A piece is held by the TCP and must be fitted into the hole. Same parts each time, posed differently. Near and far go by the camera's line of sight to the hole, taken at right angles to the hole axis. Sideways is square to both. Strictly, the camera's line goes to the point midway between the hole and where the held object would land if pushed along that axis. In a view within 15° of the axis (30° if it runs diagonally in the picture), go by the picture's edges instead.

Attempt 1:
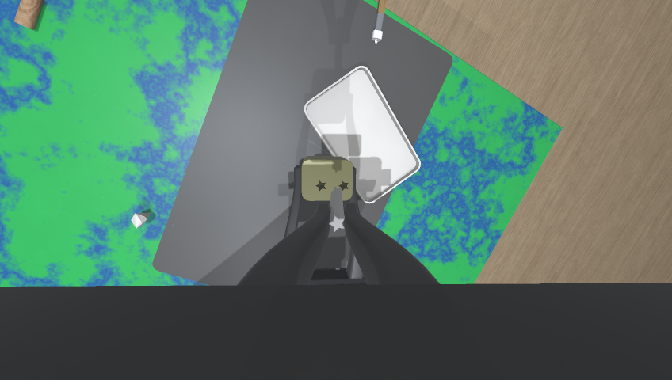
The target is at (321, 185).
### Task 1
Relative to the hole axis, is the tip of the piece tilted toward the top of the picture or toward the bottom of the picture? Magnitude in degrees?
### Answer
down, 1°

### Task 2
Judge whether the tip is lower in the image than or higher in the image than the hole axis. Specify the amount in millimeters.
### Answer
lower, 0.2 mm

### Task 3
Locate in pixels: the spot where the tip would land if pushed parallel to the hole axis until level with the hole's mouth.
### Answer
(333, 185)

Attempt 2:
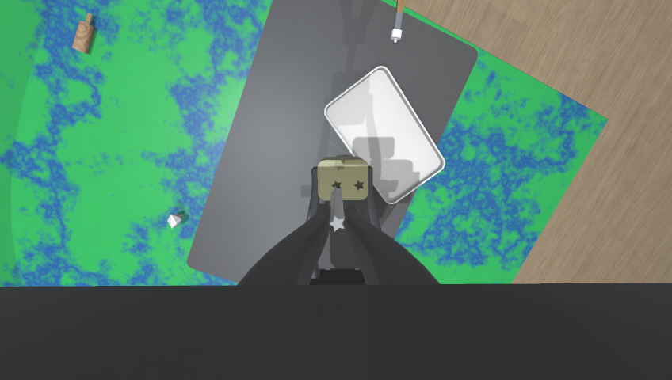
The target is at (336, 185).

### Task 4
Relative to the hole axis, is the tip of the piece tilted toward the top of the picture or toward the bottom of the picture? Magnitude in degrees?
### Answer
0°

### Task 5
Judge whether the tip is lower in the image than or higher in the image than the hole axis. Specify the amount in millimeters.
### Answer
0.0 mm

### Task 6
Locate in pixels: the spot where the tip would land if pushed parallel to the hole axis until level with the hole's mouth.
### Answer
(336, 185)

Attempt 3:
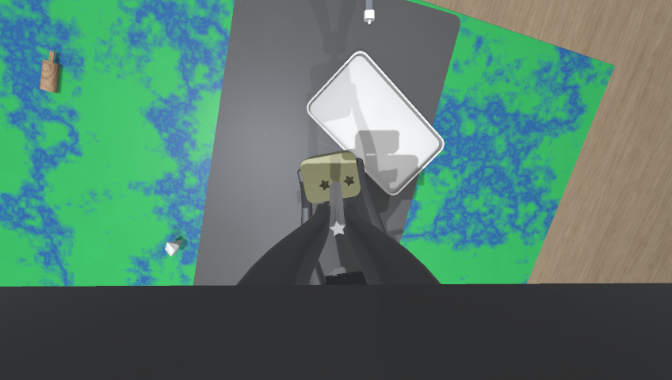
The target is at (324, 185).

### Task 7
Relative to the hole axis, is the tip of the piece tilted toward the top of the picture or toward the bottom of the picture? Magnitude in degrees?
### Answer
up, 6°

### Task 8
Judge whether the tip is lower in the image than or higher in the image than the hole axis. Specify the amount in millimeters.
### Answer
higher, 1.2 mm

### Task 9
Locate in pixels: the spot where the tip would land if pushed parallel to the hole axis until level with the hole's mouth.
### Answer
(335, 183)

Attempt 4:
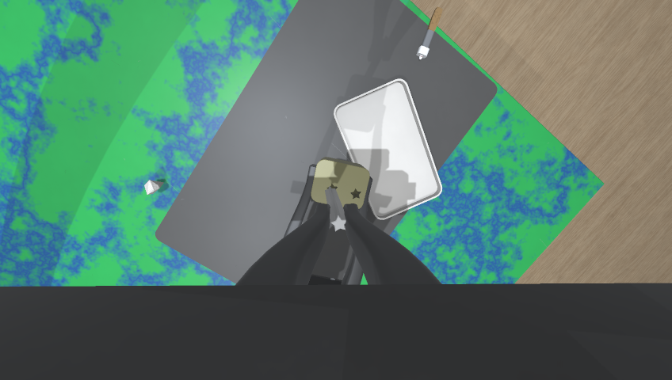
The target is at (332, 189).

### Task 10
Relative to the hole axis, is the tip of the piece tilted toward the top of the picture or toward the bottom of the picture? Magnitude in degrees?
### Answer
up, 1°

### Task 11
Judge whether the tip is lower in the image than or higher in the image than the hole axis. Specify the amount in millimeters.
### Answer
higher, 0.6 mm

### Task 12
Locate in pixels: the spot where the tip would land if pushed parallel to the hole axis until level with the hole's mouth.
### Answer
(330, 188)

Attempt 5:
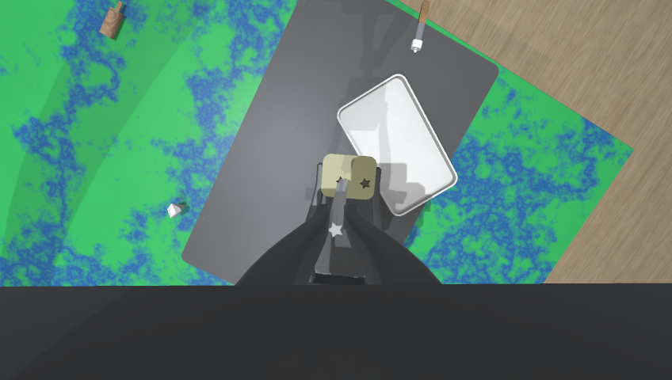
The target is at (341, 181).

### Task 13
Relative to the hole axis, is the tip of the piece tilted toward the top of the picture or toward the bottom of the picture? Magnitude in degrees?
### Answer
up, 11°

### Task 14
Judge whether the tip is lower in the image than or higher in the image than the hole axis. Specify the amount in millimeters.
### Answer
higher, 0.4 mm

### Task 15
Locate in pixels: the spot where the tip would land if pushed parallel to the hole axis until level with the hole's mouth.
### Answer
(343, 181)

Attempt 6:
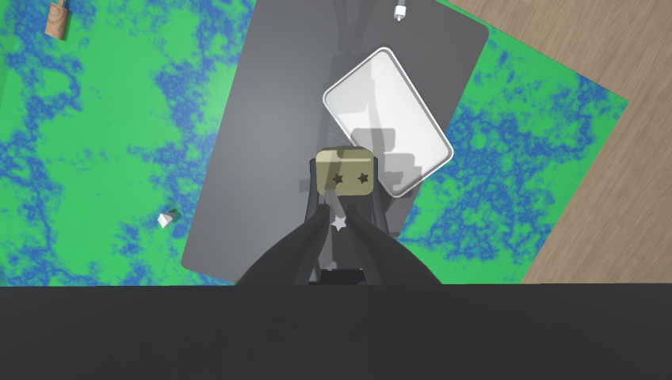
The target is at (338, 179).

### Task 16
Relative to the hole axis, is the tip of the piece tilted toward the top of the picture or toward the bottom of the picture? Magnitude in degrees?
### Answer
down, 2°

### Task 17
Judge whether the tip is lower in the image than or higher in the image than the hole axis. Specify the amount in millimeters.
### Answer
lower, 9.9 mm

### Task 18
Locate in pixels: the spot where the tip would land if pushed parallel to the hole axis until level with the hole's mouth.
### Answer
(329, 191)

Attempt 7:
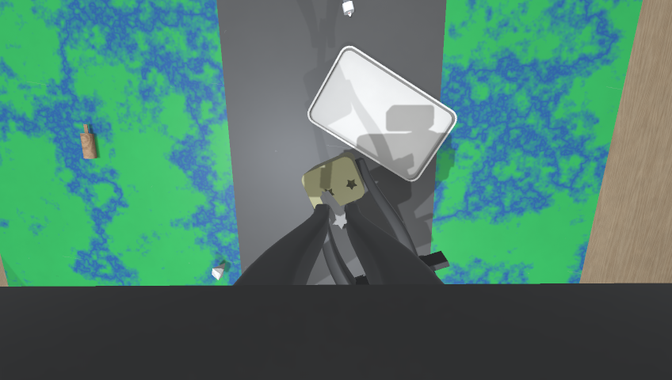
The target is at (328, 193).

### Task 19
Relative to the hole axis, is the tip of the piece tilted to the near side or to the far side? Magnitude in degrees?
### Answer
far side, 11°

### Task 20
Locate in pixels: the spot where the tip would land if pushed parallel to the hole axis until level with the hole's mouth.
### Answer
(326, 192)

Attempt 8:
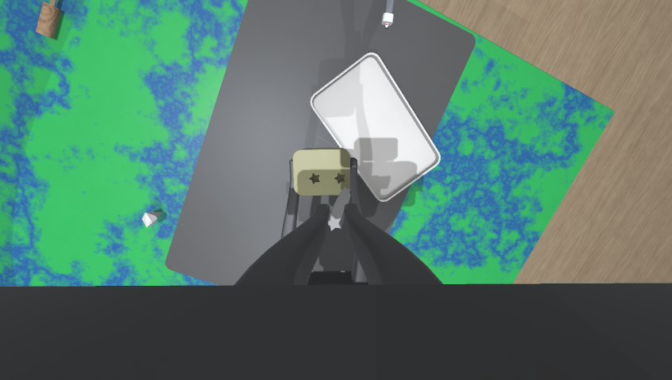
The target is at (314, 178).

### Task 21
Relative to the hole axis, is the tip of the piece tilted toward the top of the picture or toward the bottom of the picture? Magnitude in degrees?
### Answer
0°

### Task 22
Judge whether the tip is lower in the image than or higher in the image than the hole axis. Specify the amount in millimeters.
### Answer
lower, 9.9 mm

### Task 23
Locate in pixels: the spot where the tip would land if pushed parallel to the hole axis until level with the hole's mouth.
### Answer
(346, 191)
